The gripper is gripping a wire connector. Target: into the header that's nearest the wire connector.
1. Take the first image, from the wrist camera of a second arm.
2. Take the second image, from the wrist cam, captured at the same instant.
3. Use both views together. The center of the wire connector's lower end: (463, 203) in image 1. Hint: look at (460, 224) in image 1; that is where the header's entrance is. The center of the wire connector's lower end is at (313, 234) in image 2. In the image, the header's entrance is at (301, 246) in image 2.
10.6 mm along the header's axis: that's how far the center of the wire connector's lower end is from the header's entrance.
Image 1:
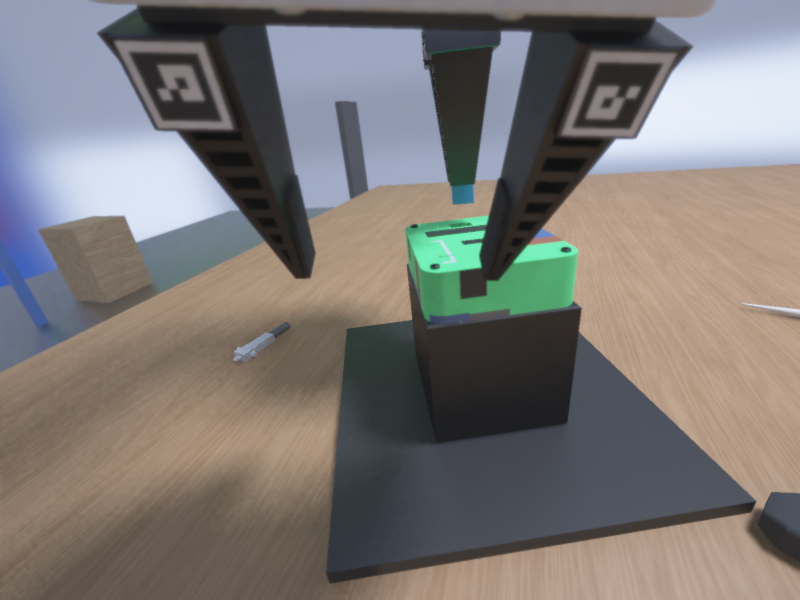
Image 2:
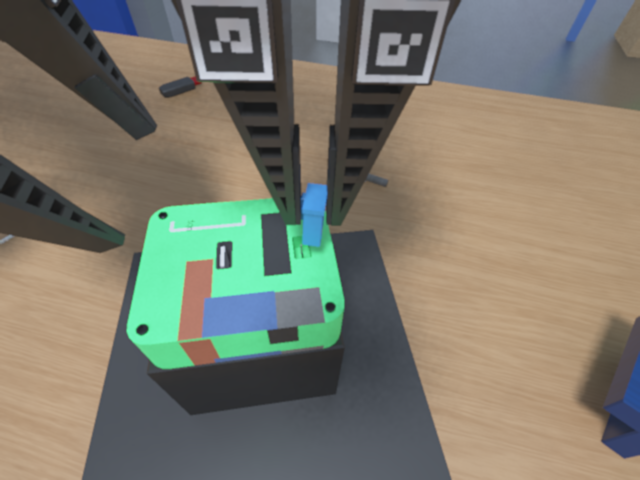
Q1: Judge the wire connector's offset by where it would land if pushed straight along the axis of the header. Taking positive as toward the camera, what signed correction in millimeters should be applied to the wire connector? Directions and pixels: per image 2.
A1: -2 mm
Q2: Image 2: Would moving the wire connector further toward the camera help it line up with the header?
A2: No
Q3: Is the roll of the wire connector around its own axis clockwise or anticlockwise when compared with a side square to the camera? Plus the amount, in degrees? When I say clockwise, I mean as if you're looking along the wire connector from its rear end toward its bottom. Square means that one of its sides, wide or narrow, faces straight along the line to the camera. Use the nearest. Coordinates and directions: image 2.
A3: Clockwise, 4°
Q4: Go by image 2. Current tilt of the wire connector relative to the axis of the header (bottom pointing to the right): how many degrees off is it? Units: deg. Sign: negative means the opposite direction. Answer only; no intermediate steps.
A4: -2
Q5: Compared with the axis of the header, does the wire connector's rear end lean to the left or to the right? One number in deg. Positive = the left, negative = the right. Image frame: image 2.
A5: -2
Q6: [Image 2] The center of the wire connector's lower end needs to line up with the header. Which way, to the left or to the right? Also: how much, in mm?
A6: Left, 5 mm
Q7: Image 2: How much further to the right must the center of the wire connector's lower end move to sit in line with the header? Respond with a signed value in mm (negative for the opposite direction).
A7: -5
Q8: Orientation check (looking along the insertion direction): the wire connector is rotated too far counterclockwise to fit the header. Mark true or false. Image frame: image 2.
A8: False
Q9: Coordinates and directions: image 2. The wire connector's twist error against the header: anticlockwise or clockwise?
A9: The twist error is clockwise.
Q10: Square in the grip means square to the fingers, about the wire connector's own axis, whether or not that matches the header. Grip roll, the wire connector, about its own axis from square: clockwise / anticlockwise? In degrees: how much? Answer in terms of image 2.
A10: Clockwise, 7°
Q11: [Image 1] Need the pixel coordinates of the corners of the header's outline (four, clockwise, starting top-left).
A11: (448, 224), (469, 222), (473, 225), (451, 227)
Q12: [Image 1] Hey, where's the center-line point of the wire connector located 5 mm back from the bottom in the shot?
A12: (462, 193)
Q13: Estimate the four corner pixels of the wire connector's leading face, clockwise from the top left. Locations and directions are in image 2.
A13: (306, 222), (323, 224), (320, 247), (302, 244)
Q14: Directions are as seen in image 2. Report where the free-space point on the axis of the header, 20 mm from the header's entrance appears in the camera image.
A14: (300, 213)
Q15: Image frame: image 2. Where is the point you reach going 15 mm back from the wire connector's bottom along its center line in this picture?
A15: (315, 206)
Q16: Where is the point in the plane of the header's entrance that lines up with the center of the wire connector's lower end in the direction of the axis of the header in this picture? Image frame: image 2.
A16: (312, 251)
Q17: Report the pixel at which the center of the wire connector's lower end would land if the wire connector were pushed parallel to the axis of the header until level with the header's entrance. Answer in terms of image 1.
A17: (463, 222)
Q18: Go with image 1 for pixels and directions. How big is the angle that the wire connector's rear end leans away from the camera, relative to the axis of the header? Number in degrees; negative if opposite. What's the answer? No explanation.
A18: +2
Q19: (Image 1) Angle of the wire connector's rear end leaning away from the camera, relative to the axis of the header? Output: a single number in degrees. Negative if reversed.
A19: +2
